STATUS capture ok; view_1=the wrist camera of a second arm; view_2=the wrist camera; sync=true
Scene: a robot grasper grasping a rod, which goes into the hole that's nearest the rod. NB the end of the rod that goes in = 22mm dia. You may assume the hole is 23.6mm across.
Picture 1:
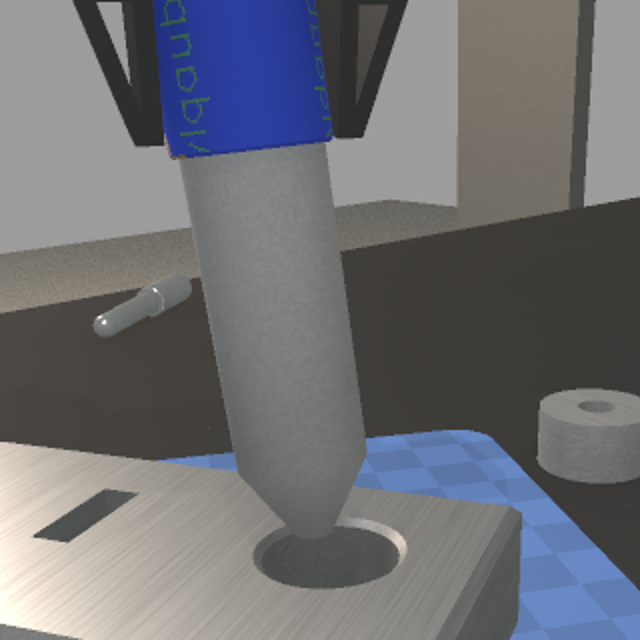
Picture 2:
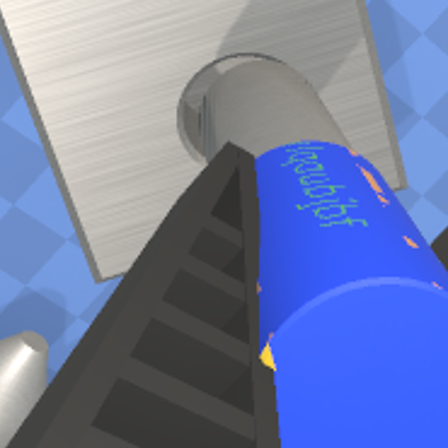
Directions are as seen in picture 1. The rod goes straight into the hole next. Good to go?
No. Swing the rod's tail end 5° right and 4° towards the camera, pivoting on its leading end. Shift the rod 2.6 mm right and 3.6 mm towards the camera. Then push it straight in.
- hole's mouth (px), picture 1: (330, 550)
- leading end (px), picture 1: (314, 531)
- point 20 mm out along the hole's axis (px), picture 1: (324, 440)
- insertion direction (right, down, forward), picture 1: [0.01, 0.92, 0.40]
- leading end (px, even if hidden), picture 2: (252, 99)
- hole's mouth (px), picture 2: (244, 116)
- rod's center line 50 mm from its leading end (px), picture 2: (291, 193)
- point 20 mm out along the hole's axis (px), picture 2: (258, 160)
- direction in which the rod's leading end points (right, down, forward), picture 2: [-0.19, -0.23, 0.95]
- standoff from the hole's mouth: 2.0 mm
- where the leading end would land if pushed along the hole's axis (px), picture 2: (250, 95)
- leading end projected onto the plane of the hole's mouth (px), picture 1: (314, 541)
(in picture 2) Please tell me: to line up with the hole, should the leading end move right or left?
left
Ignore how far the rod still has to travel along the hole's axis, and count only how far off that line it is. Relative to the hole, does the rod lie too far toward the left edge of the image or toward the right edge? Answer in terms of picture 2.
It lies too far toward the right edge.
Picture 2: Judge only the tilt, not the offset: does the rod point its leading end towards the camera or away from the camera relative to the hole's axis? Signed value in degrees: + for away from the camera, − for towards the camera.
6
